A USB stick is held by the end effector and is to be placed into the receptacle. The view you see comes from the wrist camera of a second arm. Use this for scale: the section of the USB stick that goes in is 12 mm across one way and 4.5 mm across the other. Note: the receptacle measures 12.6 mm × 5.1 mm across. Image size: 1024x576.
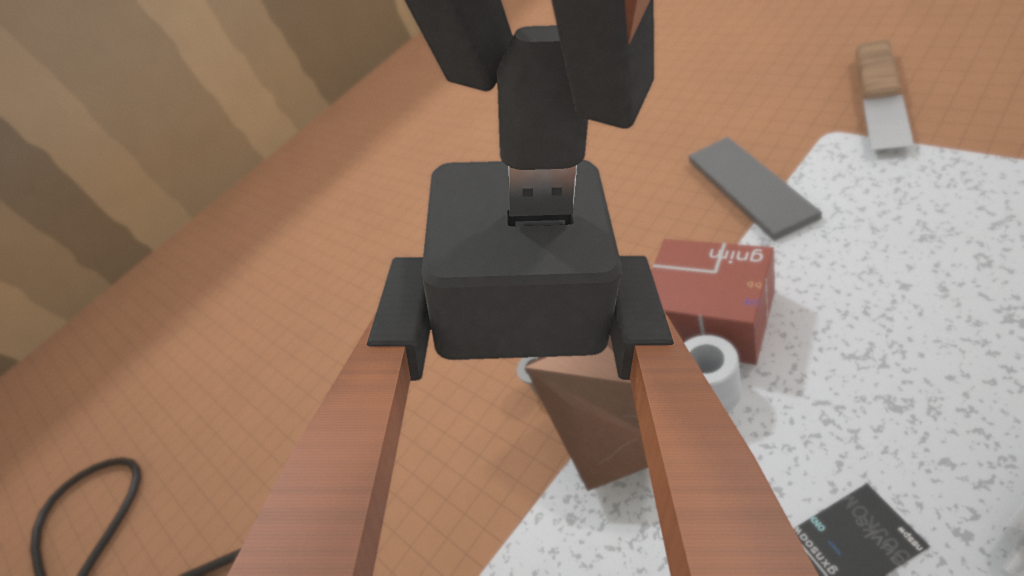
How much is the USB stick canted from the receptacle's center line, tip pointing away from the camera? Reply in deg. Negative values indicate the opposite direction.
0

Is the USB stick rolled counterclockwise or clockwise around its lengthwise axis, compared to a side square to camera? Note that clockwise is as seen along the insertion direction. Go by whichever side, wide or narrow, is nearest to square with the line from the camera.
counterclockwise

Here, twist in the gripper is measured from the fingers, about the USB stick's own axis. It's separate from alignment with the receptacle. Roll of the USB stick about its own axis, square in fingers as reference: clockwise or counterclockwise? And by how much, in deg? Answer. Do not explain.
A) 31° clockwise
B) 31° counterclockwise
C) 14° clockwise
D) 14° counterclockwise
B
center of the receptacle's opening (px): [540, 216]
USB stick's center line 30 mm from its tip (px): [545, 54]
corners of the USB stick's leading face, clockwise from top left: [508, 202], [570, 200], [573, 215], [509, 217]
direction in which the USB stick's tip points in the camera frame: [0.01, 0.68, 0.73]
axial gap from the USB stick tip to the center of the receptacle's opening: 2.1 mm
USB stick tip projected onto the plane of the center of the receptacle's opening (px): [540, 217]
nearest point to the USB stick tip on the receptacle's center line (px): [540, 208]
